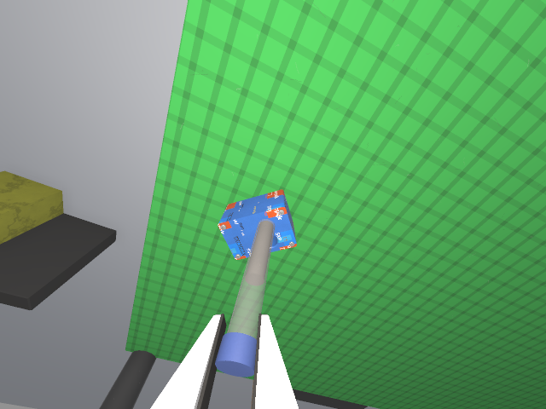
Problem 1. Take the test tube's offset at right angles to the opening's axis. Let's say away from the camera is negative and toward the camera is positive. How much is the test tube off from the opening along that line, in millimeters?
+42 mm
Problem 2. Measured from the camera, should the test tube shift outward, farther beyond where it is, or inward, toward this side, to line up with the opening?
Outward
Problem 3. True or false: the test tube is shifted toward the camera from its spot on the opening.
True
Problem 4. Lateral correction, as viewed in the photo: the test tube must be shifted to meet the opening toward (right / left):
Right
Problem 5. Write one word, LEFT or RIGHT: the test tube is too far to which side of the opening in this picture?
LEFT
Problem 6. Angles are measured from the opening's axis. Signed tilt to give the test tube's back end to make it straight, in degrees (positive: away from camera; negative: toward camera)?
-6°
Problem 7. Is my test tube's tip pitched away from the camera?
No.
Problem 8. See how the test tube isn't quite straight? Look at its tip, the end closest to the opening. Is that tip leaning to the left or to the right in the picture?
Right
